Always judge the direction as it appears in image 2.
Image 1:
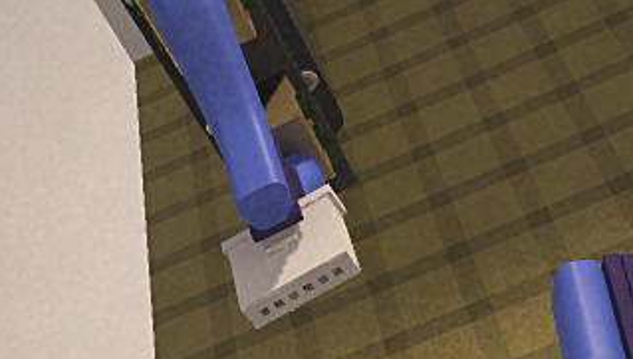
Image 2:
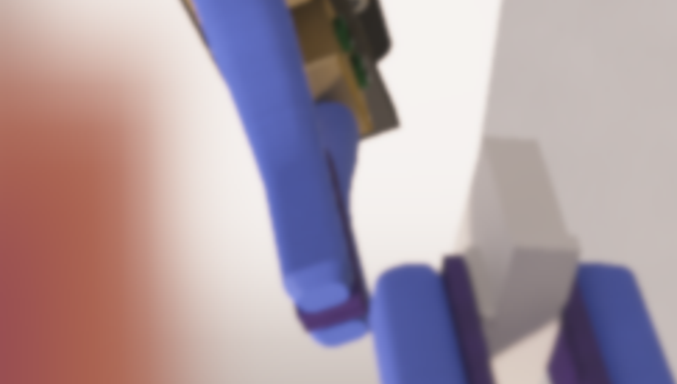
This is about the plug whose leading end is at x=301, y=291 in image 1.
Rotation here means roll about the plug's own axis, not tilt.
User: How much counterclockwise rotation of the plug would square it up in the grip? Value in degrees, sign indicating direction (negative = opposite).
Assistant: 5

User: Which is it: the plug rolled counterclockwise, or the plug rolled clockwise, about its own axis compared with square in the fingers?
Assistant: clockwise

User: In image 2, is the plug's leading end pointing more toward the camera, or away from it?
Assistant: away

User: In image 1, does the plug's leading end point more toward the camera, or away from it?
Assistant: toward
